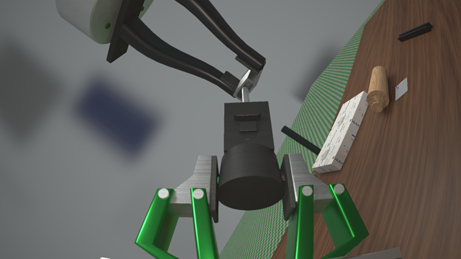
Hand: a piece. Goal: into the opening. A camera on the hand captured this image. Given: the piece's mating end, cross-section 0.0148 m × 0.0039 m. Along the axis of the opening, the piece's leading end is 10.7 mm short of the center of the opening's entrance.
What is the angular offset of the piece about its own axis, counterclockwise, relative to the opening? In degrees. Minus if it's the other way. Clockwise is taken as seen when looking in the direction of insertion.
33

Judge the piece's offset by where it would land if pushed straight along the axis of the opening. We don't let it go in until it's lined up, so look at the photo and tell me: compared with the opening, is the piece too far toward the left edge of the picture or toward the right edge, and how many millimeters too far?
Toward the right edge, 1.3 mm

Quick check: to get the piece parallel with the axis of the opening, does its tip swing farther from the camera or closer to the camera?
Farther

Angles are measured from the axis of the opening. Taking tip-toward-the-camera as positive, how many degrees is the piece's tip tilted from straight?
4 degrees

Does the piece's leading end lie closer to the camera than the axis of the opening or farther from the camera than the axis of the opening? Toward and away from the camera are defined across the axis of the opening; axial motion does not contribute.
Closer
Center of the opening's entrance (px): (244, 90)
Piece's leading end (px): (245, 93)
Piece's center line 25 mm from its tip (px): (247, 125)
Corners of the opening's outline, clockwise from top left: (247, 80), (254, 84), (241, 99), (235, 95)
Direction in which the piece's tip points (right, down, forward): [-0.01, -0.78, 0.62]
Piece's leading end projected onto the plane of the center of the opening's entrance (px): (249, 84)
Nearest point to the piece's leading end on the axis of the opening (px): (240, 99)
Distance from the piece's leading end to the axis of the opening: 5.5 mm
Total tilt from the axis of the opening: 19 deg
